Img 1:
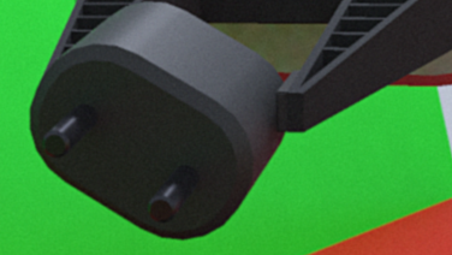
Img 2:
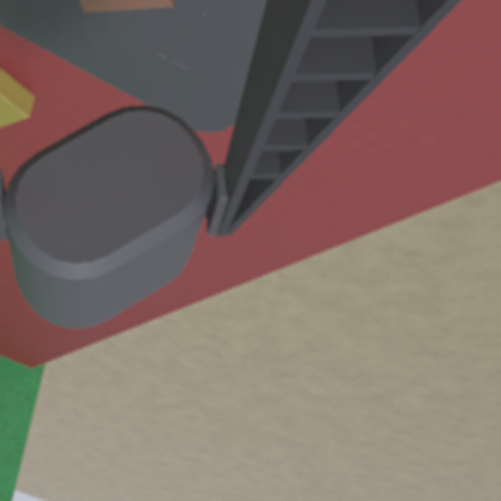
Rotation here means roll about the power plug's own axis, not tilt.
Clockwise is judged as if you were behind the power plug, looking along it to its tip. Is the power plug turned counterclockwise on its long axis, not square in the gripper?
Yes
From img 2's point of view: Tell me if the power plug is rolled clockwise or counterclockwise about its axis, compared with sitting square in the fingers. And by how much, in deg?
Counterclockwise, 31 degrees
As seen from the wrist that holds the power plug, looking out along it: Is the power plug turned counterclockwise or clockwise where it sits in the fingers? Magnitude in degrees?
Counterclockwise, 31 degrees
